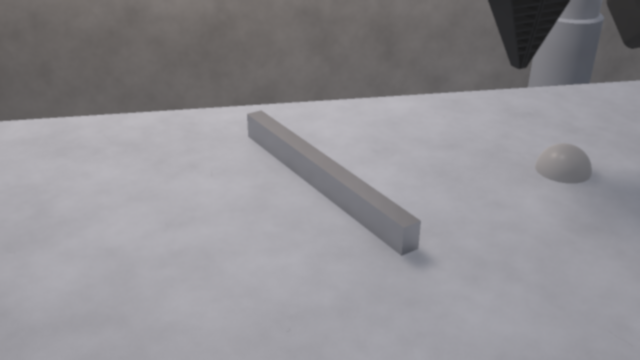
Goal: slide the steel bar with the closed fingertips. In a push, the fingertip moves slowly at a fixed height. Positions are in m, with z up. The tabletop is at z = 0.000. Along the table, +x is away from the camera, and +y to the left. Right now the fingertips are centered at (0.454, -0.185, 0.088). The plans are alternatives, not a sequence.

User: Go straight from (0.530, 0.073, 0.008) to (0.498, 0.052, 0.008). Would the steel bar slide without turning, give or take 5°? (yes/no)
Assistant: yes

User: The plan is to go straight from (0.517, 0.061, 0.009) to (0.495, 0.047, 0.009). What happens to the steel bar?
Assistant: It slides along with almost no turn.

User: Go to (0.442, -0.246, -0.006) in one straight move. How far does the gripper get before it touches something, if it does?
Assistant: About 0.082 m
